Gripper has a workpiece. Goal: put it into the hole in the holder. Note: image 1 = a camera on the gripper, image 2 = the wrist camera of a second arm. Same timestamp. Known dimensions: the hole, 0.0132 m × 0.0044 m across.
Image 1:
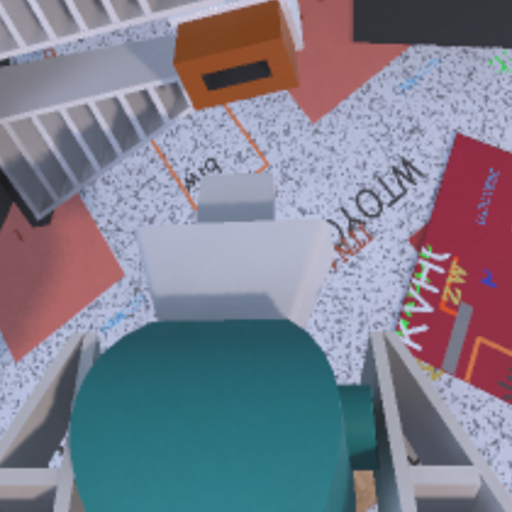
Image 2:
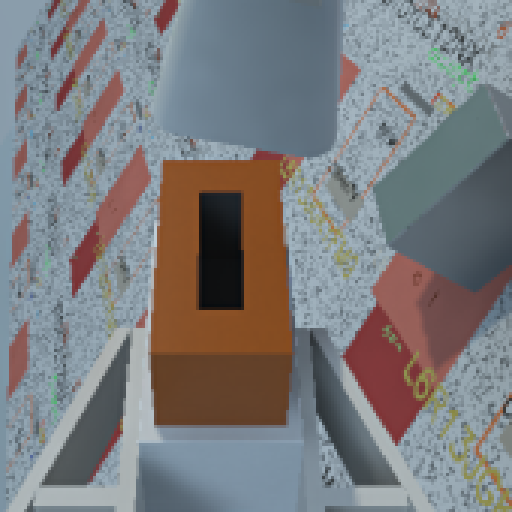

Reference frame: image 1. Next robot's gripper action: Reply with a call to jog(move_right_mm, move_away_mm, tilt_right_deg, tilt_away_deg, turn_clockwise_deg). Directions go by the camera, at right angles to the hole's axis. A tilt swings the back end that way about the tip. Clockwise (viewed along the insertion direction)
jog(-0.3, -2.6, 3, -5, -9)
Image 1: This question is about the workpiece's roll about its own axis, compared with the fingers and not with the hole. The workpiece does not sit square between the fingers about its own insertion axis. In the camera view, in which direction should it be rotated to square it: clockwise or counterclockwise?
Clockwise
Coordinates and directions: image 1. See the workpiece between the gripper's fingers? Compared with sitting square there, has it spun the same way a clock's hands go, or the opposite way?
It has spun the opposite way to a clock's hands, by 9°.
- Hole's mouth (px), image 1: (236, 75)
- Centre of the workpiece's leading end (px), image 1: (238, 179)
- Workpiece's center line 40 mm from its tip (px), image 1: (222, 462)
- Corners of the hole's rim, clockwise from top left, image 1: (200, 75), (266, 59), (272, 76), (208, 91)
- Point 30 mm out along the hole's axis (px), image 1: (236, 205)
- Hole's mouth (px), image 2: (220, 247)
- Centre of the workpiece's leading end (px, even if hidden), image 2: (251, 84)
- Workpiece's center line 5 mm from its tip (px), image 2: (257, 43)
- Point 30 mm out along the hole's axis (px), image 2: (220, 14)
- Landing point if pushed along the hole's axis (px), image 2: (246, 251)
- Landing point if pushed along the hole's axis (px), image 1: (238, 85)
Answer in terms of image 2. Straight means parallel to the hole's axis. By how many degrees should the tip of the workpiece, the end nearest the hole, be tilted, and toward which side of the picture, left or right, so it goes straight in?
4° to the right
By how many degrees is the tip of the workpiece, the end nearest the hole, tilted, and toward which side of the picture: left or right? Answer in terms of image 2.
4° to the left
